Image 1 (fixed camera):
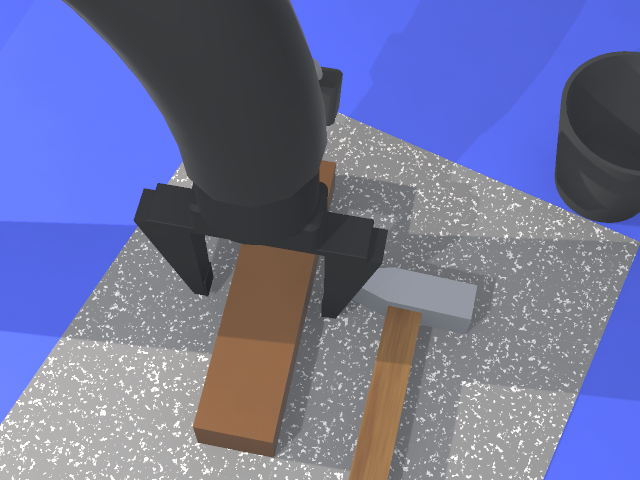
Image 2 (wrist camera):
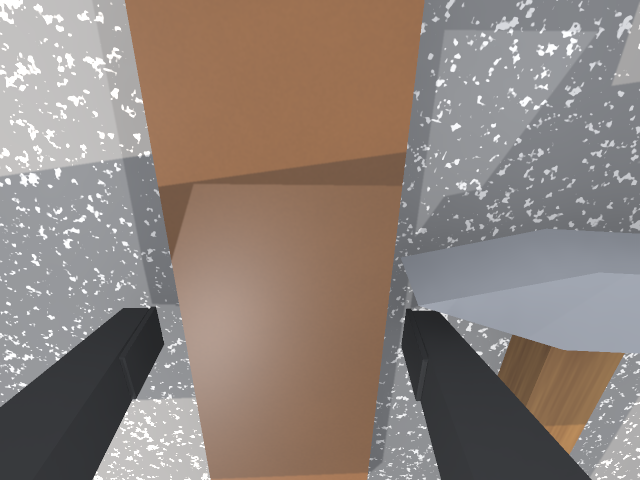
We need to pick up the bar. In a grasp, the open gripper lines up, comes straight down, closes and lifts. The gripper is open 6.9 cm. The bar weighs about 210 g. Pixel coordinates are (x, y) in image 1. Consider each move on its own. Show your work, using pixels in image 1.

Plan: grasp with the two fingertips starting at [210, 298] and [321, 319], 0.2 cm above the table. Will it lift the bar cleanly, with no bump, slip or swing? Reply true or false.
Way in: clear.
The fingers overlap it by 2.7 cm from their tips.
Width at the pads: 4.3 cm
Once gripped, the pads press on it head-on.
Weight: about 210 g
Center of mass: [270, 296], 0.3 cm horizontally from the middle of where it's gripped
The pads can hold that.
Answer: true

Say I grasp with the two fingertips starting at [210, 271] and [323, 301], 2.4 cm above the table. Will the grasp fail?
Way in: clear.
The fingers overlap it by 0.5 cm from their tips.
Width at the pads: 4.5 cm
Once gripped, the pads press on it about 5° from head-on.
Weight: about 210 g
Center of mass: [270, 296], 0.1 cm horizontally from the middle of where it's gripped
The pads can hold that.
Answer: No

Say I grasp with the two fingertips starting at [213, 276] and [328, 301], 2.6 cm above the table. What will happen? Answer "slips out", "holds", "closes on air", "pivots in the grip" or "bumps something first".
Way in: clear.
The fingers overlap it by 0.3 cm from their tips.
Width at the pads: 4.4 cm
Once gripped, the pads press on it head-on.
Weight: about 210 g
Center of mass: [270, 296], 0.1 cm horizontally from the middle of where it's gripped
The pads can hold that.
Answer: holds

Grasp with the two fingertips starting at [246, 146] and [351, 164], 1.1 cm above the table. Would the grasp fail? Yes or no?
Way in: clear.
Between the pads: nothing. They close 0.5 cm to the side of it.
Answer: Yes

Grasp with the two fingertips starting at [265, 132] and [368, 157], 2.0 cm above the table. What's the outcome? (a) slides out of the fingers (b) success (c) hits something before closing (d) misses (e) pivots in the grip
Way in: clear.
Between the pads: nothing. They close 0.8 cm to the side of it.
Answer: d
